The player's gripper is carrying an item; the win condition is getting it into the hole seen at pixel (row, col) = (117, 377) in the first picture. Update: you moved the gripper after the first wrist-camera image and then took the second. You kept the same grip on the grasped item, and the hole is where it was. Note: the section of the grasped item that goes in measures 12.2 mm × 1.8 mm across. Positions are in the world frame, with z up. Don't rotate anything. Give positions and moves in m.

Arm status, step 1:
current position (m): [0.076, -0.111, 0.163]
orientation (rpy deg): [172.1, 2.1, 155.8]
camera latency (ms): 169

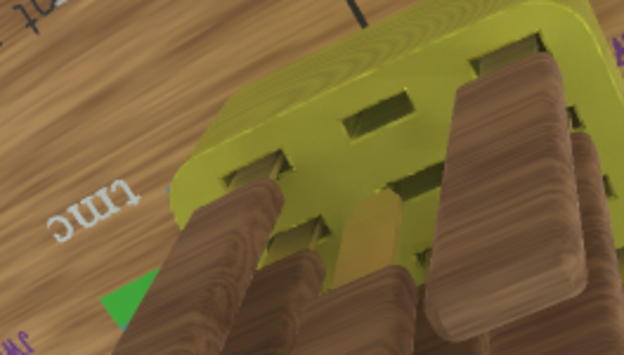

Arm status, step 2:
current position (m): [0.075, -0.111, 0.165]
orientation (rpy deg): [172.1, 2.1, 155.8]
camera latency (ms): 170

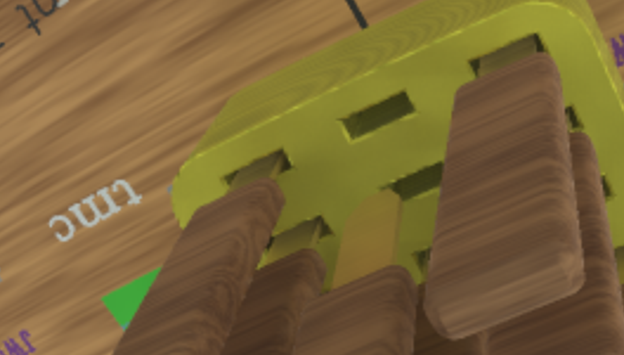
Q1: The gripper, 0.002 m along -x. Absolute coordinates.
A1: [0.073, -0.111, 0.165]
